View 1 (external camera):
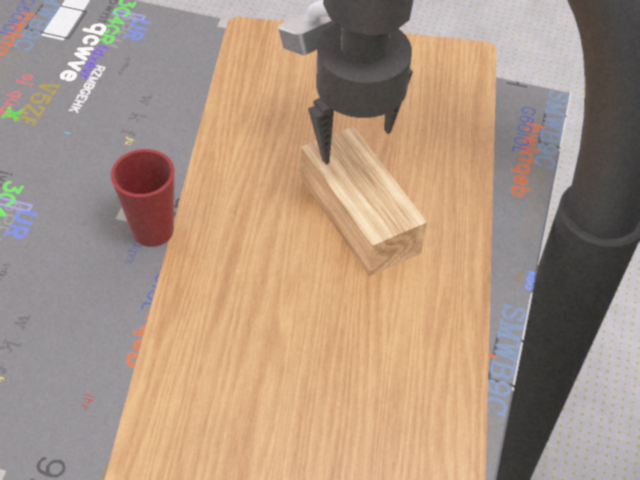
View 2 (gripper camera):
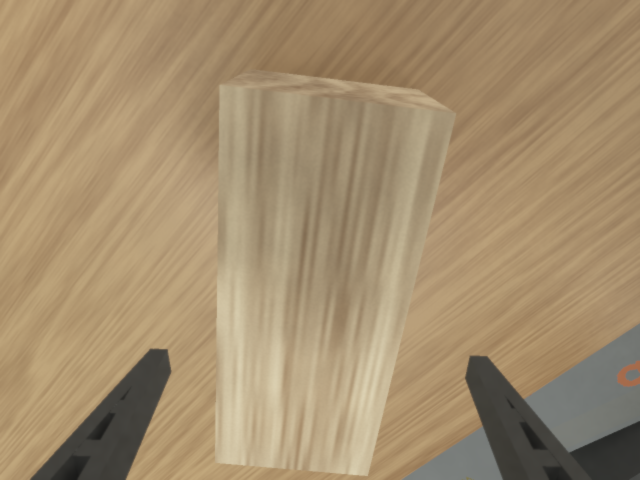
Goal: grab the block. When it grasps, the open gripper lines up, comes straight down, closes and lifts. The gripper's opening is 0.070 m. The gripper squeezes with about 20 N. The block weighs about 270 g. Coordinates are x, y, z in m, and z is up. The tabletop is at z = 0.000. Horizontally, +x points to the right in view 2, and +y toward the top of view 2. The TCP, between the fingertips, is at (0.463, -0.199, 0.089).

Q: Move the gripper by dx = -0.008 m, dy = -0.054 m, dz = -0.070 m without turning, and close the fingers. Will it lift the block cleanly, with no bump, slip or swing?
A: Yes

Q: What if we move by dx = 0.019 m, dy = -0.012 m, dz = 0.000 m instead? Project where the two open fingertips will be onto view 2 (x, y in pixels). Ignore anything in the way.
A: (251, 397) and (535, 403)

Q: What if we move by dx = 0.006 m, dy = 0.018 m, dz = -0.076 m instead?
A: (244, 185) and (430, 189)
